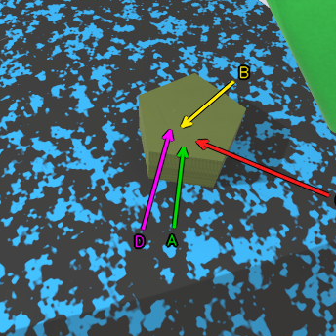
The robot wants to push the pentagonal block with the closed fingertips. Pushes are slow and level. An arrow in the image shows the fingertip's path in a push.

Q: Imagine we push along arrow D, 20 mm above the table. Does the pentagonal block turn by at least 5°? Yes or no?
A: Yes

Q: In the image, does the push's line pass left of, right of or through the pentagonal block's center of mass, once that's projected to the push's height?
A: Left of it

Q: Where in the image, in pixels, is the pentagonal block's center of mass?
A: (187, 131)

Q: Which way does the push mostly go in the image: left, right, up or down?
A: up

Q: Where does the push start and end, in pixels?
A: From (143, 228) to (170, 131)
